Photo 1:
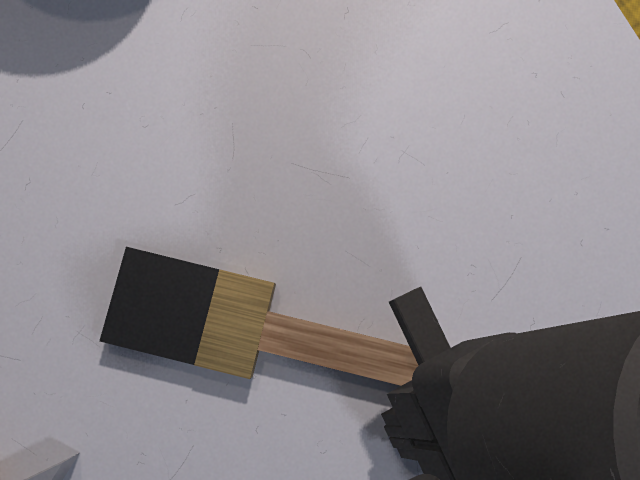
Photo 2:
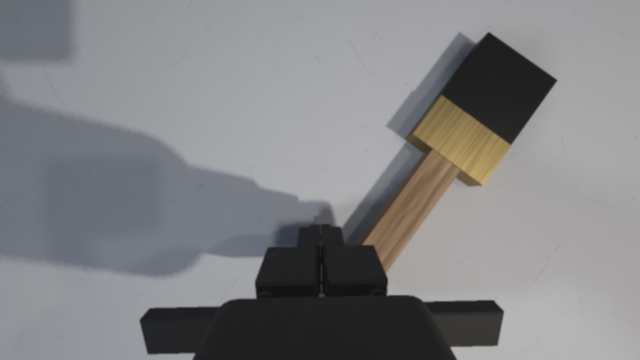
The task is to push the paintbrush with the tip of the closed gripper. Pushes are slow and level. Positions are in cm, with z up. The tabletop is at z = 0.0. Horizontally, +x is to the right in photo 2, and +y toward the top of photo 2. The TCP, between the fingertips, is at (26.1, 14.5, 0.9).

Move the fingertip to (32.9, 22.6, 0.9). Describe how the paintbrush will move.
It slides, and turns clockwise by about 15° (seen from above).

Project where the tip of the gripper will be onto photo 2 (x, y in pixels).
(444, 93)

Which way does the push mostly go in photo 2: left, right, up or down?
up

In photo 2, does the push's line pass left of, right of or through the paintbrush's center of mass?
Left of it
